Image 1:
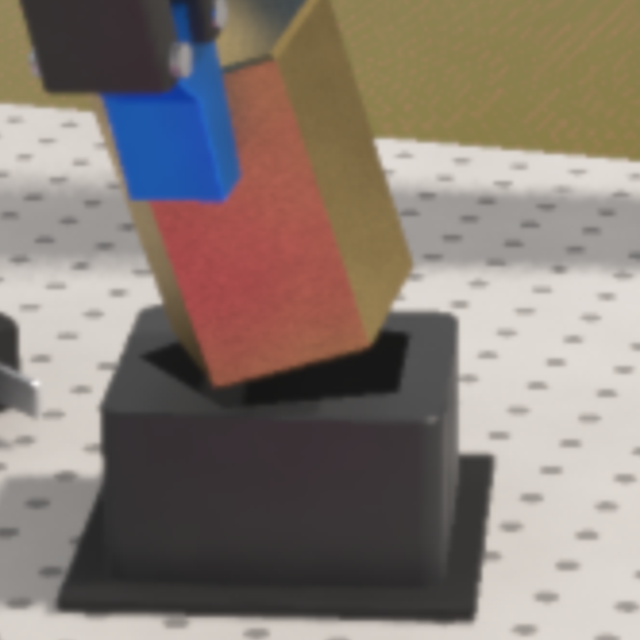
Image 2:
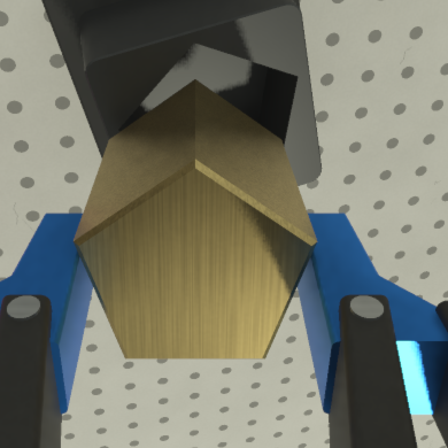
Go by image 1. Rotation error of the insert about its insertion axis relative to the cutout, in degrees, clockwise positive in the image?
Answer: +14
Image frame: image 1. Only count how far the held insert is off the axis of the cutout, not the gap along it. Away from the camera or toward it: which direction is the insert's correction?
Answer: Away from the camera.
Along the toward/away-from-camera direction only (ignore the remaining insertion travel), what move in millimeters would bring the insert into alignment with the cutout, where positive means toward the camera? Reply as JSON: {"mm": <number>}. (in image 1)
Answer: {"mm": -7.4}
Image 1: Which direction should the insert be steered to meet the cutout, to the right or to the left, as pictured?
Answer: It should be steered to the left.
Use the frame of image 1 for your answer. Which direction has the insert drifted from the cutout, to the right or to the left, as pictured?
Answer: It has drifted to the right.
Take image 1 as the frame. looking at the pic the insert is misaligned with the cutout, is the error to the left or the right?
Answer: to the right
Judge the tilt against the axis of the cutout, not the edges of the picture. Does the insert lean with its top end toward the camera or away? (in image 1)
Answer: toward
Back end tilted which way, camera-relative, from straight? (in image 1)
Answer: Toward the camera.
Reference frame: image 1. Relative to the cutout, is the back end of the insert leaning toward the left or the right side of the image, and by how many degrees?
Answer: Toward the left side, 16 degrees
